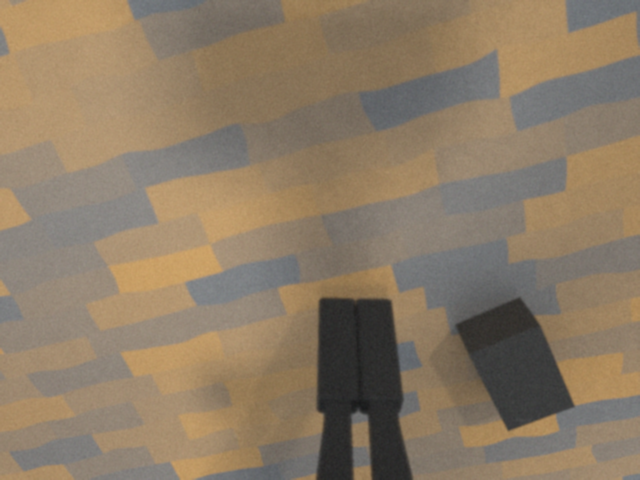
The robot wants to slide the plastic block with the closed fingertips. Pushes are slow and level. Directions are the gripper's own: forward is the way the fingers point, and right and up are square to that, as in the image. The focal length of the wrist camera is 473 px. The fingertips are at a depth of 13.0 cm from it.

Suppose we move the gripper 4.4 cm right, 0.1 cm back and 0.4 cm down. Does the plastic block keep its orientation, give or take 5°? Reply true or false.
false
